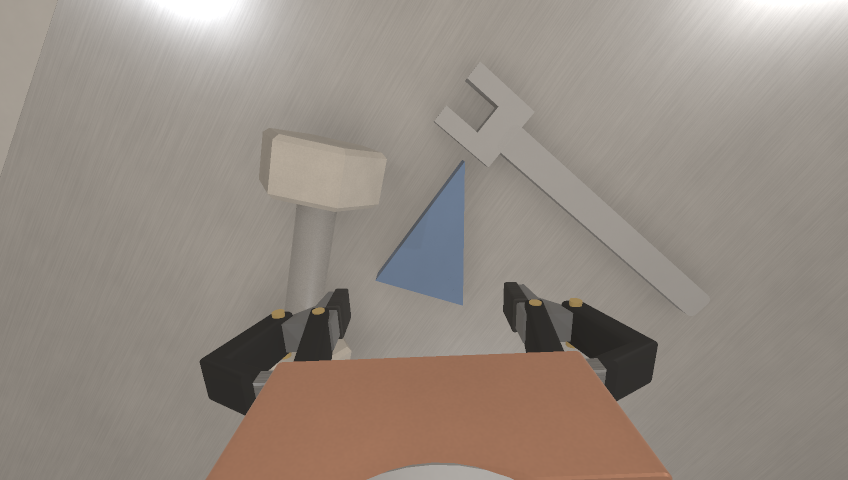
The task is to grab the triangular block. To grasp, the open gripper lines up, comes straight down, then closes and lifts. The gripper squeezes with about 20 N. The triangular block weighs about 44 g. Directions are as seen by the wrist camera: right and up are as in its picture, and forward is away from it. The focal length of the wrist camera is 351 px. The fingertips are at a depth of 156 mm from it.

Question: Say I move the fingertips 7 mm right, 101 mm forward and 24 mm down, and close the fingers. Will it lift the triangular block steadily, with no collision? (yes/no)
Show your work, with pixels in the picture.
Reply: Open fingertips: (388, 311) and (481, 307)
Their height above the table: 13 mm
Way in: clear.
The fingers overlap it by 2 mm from their tips.
They meet a corner or a slope.
That's too steep for friction to hold.
Answer: no

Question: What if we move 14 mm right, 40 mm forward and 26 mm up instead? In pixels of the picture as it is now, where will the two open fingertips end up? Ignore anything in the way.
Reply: (391, 243) and (512, 238)

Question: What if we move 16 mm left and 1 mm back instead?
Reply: (312, 303) and (467, 297)
